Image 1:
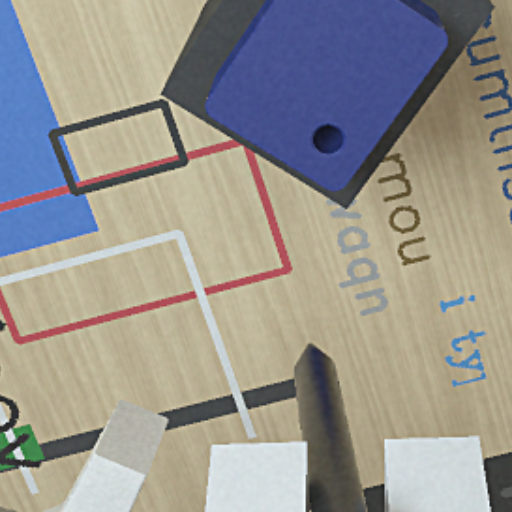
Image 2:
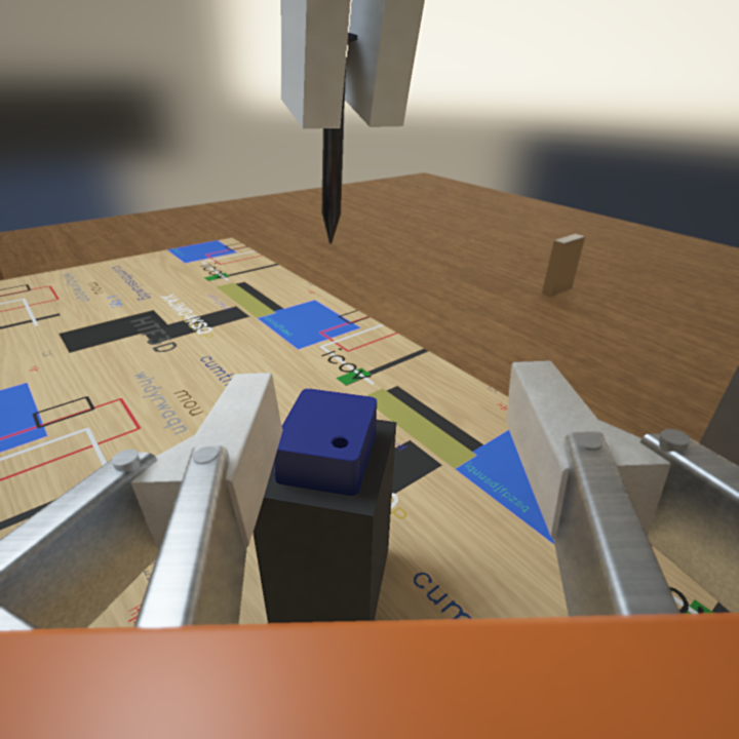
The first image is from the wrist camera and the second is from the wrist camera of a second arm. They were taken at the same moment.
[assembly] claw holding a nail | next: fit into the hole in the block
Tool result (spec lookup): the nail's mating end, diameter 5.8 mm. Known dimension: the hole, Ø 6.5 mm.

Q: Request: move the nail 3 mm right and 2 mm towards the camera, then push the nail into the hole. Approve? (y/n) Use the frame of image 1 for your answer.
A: No. Swing the nail's back end 5 degrees left and 6 degrees away from the camera, pivoting on its leading end. Then make that move, and guide it straight in.
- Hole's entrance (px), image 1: (328, 140)
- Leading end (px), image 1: (310, 345)
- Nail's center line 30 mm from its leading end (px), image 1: (329, 456)
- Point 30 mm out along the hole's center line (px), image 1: (328, 195)
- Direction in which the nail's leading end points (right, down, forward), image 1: [-0.10, -0.18, 0.98]
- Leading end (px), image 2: (330, 243)
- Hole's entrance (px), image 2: (340, 441)
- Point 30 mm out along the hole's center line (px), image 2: (339, 378)
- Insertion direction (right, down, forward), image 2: [-0.02, 0.84, 0.54]
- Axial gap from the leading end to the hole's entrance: 81 mm
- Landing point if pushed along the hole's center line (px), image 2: (335, 446)
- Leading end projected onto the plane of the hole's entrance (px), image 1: (315, 148)

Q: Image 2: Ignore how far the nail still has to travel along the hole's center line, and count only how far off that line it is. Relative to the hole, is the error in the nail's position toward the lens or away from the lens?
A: Toward the lens

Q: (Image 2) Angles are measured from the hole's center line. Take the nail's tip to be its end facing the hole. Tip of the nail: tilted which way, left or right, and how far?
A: 3° to the left

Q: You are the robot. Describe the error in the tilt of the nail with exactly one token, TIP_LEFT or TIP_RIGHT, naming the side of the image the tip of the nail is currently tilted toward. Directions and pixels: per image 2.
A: TIP_LEFT
